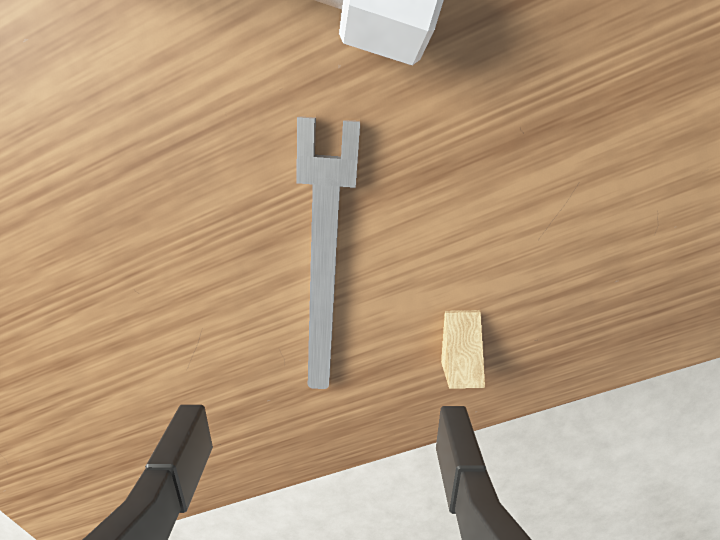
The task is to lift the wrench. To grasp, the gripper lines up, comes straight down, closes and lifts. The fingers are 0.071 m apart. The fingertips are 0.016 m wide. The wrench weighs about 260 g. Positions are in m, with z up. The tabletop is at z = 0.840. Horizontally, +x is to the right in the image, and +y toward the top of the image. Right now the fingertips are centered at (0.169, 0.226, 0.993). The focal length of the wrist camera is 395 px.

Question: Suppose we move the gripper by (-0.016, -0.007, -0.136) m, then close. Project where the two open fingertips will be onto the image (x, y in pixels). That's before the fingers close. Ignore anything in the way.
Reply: (259, 266) and (372, 267)

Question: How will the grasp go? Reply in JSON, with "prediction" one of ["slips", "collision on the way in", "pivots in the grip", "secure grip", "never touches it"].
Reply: {"prediction": "never touches it"}

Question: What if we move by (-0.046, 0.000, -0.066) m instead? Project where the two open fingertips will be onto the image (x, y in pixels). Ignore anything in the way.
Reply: (159, 316) and (313, 317)

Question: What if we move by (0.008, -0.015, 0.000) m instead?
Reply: (239, 459) and (457, 460)
